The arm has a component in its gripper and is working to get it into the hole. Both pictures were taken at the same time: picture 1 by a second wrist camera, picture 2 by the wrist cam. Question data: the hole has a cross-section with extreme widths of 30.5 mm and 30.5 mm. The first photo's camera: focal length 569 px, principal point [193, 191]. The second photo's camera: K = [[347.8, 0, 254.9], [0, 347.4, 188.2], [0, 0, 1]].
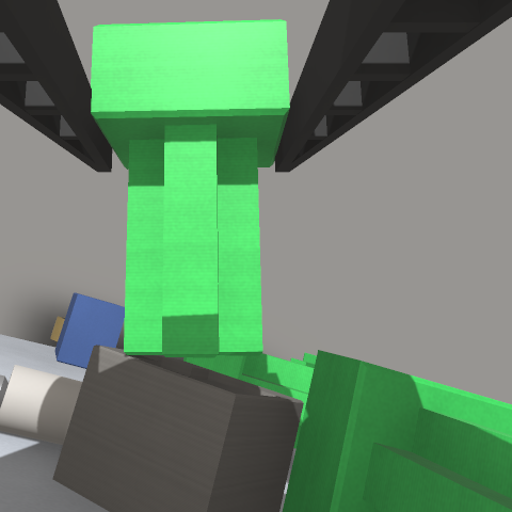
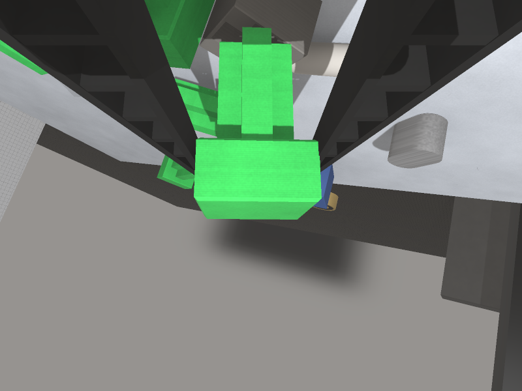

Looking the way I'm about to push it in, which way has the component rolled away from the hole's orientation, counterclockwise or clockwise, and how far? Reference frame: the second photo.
Counterclockwise, 28°.
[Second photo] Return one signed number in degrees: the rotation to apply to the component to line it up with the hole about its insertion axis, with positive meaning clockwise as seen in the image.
28
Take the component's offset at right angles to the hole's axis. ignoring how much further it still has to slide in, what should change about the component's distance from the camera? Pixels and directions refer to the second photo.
make it farther
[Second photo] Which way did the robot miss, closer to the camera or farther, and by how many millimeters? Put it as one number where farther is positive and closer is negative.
-7 mm
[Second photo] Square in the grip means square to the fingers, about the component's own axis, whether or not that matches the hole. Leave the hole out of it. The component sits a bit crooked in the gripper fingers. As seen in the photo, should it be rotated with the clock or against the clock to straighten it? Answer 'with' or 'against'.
against
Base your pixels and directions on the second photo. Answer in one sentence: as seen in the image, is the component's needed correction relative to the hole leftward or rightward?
Its needed correction is leftward.
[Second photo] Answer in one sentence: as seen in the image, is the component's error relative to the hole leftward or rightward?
Its error is rightward.
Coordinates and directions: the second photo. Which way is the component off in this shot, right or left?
It's off to the right.
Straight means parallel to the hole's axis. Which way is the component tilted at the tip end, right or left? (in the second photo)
Left
